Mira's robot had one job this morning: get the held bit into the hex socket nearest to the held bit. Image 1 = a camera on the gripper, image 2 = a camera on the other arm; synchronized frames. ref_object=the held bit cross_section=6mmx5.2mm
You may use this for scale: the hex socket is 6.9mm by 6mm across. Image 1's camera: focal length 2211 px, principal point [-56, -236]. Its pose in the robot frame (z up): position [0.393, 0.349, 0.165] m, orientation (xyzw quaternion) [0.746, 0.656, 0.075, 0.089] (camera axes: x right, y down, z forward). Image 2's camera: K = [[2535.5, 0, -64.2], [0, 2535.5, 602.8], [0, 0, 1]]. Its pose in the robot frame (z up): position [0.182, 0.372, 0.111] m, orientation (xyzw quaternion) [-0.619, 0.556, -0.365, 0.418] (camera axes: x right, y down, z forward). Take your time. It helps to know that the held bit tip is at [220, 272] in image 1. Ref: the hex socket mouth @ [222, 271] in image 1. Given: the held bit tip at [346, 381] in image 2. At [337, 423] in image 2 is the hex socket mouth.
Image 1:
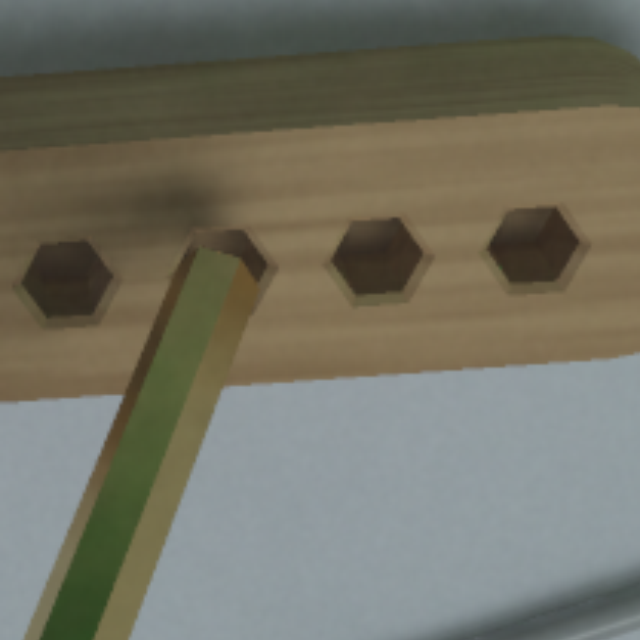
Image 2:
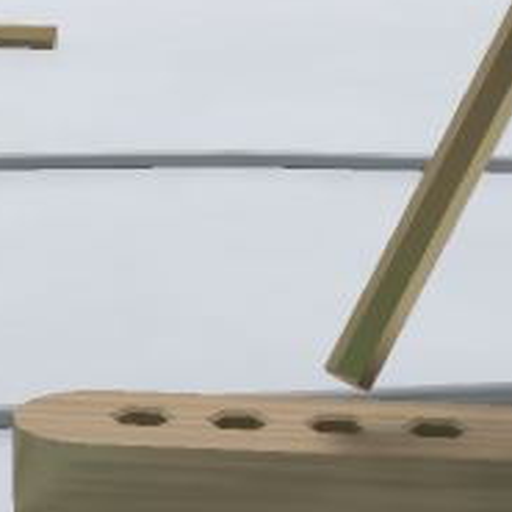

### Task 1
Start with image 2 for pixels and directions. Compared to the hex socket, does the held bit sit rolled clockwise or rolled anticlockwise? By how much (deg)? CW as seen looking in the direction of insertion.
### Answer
7° clockwise

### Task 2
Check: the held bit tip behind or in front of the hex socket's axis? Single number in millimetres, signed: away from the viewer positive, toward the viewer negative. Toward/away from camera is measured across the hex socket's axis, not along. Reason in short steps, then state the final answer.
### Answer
Image 2: leading end at [346, 381], hex socket at [337, 423]
Image 1: leading end at [220, 272], hex socket at [222, 271]
Let g be the gap along the axis, d the offset away from image 2's camera, and s the offset to the right in image 2
s ≈ 0.7 mm
In image 2 it looks 4.9 mm out along the axis: 0.95 g + 0.32 d = 4.9
In image 1 it looks 0.0 mm out along the axis: 0.45 g + 0.88 d - 0.16 s = 0.0
Solving: g = 6.2 mm, d = -3.0 mm
Answer: -3.0

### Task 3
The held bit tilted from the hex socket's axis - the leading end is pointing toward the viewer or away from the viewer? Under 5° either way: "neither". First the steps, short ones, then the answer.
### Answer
If it were straight, the held bit would be seen about 72° from end-on
It's seen about 95° from end-on
Its back end leans 95 - 72 = 23° away from the viewer, so its leading end points toward the viewer
Answer: toward

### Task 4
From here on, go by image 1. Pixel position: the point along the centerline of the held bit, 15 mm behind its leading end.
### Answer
[153, 442]

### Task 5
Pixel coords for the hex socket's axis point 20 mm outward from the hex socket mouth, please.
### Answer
[258, 411]

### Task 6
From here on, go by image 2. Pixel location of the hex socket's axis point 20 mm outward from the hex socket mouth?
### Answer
[345, 257]

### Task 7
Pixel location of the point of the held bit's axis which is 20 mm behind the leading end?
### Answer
[426, 226]

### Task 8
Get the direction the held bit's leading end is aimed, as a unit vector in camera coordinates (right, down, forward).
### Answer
[-0.45, 0.89, 0.05]

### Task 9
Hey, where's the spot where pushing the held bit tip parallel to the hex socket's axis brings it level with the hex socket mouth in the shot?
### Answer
[343, 432]

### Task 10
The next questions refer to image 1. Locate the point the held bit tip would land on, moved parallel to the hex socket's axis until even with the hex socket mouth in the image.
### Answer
[210, 234]

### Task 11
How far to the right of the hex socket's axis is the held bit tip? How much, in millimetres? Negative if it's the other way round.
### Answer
-0.2
